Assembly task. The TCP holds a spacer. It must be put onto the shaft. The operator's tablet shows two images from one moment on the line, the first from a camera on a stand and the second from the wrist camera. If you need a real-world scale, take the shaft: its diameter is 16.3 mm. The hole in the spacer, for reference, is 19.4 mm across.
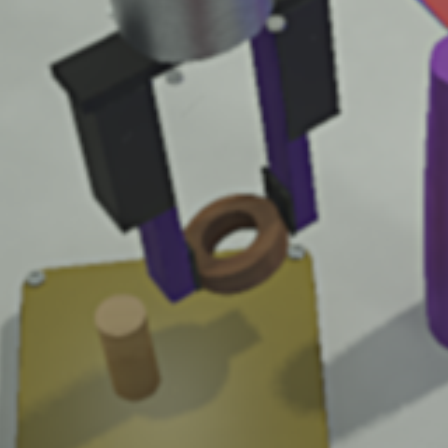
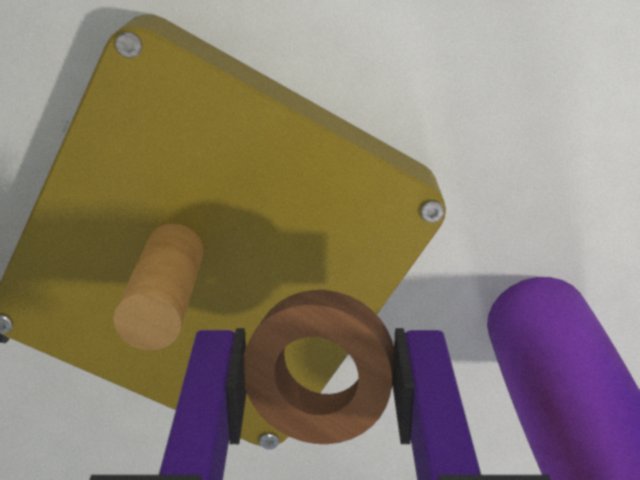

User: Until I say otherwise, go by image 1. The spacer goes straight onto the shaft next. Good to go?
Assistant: Not yet. Tilt the spacer's back end 13° right and 6° towards the camera, pivoting on its leading end. Move the spacer 42 mm left and 10 mm towards the camera. Then slide it straight on.
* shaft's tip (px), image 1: x=120, y=315
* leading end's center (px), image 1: x=240, y=253
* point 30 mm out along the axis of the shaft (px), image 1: x=106, y=259
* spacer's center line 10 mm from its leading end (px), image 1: x=229, y=234
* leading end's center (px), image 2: x=323, y=357
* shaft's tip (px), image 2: x=147, y=322
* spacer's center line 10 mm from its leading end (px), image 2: x=316, y=375
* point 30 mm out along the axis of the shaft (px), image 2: x=117, y=402
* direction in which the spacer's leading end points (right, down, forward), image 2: [0.18, -0.27, 0.95]
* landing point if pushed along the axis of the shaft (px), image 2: x=323, y=344
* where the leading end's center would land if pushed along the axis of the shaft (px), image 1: x=242, y=263
